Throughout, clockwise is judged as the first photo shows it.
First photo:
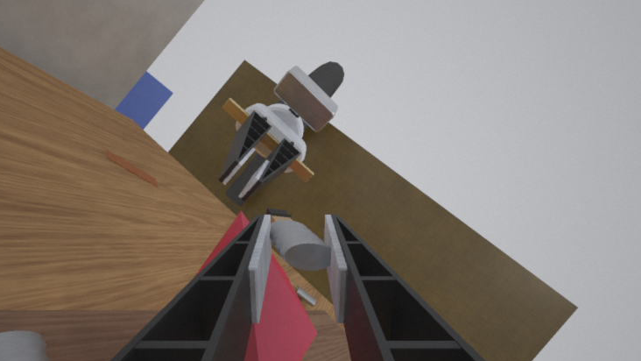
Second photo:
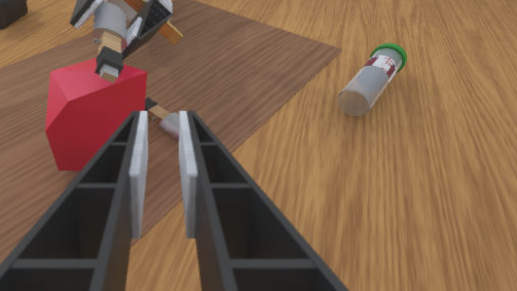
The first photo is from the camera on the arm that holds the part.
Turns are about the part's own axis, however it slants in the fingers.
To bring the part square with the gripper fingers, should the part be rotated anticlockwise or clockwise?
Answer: anticlockwise
